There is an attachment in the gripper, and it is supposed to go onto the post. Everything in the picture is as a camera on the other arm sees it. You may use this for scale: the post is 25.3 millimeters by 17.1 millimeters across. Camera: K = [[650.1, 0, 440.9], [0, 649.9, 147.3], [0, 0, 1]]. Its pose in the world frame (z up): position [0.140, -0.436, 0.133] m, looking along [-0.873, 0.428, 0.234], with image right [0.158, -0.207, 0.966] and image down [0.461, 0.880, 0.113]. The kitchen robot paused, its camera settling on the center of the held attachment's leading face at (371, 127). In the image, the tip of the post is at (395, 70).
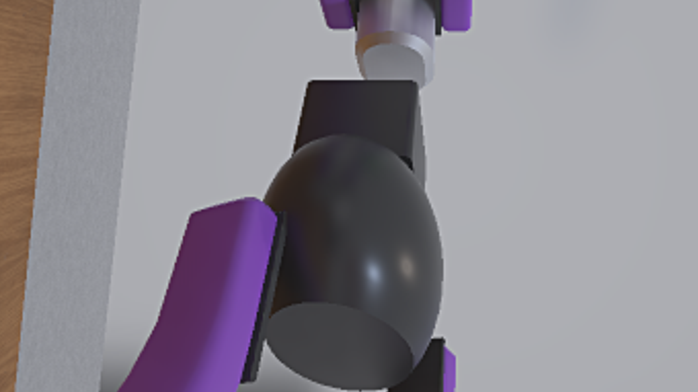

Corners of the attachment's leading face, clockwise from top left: (305, 78), (417, 78), (426, 168), (332, 167)
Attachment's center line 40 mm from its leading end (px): (348, 306)
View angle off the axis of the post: 59°
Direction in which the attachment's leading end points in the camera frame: [0.04, -0.80, 0.60]
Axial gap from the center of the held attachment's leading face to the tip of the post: 15.1 mm
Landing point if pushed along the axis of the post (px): (376, 65)
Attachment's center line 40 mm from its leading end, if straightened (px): (354, 320)
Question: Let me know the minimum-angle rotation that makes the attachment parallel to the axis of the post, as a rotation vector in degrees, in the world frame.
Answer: [2, -2, 12]
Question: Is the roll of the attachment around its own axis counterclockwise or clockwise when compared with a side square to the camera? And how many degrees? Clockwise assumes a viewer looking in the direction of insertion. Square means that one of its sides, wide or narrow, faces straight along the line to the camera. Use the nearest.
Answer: Counterclockwise, 12°
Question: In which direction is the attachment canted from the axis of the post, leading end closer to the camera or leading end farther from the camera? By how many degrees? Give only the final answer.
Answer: Farther, 12°
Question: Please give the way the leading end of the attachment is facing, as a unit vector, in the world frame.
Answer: [-0.89, -0.46, 0.09]
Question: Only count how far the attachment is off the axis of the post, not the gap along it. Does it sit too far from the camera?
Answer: No.
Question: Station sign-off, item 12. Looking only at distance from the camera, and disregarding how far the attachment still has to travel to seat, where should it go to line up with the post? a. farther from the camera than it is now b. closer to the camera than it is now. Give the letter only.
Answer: a
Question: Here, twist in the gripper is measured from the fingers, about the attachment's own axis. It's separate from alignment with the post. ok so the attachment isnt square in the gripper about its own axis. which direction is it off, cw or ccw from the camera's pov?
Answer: cw
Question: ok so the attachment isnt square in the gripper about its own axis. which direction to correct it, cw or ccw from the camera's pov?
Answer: ccw
